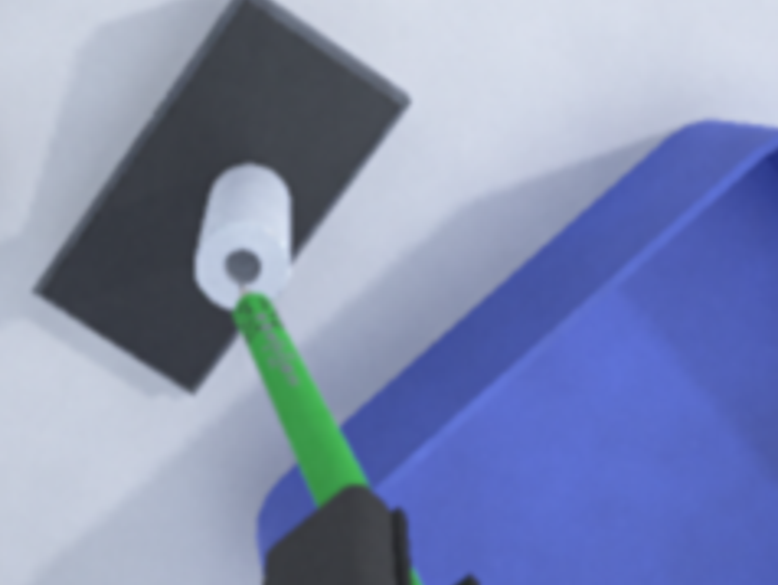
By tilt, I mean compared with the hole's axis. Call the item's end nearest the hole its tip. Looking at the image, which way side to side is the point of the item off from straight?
Left
